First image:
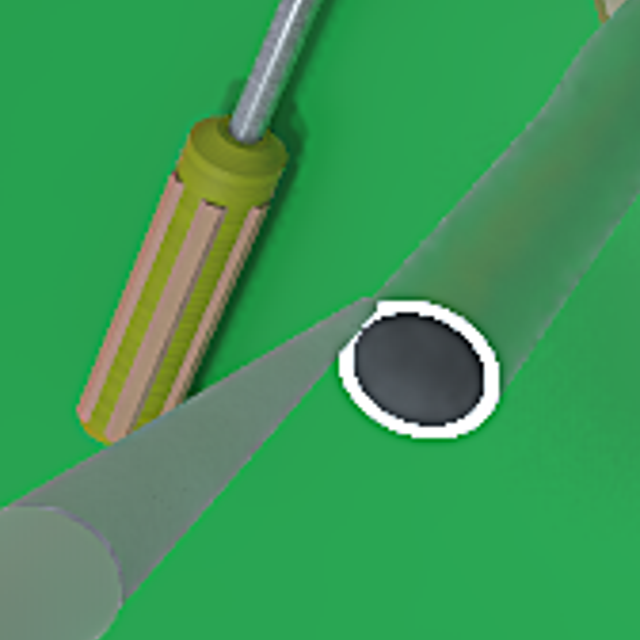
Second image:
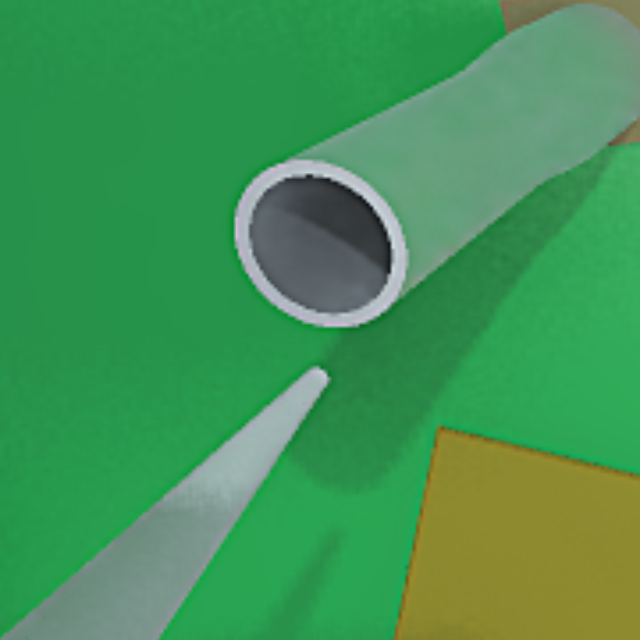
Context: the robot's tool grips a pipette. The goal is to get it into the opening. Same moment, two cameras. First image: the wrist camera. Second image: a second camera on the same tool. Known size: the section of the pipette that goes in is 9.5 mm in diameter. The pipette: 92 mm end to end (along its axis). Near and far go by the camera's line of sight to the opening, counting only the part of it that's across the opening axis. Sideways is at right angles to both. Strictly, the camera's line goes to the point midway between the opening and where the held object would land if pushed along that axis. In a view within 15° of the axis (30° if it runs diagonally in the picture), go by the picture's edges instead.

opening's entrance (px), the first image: (419, 370)
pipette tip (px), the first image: (367, 306)
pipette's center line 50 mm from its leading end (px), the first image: (60, 560)
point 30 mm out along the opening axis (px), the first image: (274, 554)
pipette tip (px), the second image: (317, 377)
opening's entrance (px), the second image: (321, 245)
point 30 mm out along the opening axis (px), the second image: (163, 348)
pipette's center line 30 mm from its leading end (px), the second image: (153, 565)
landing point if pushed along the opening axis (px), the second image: (344, 355)
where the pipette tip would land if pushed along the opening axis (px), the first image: (395, 275)
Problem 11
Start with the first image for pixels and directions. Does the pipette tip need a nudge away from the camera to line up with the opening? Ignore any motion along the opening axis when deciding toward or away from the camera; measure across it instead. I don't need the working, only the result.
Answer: yes
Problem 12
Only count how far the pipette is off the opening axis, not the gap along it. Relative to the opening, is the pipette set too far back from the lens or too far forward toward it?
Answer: Too far forward toward the lens, 7.5 mm.
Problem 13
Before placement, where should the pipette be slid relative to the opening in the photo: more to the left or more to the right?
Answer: It should be slid more to the right.
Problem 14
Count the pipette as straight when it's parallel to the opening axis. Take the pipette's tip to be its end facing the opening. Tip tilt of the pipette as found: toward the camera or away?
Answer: As found, the tip is tilted 9° away from the camera.
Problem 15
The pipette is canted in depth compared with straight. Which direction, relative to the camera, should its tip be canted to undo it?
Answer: Toward the camera
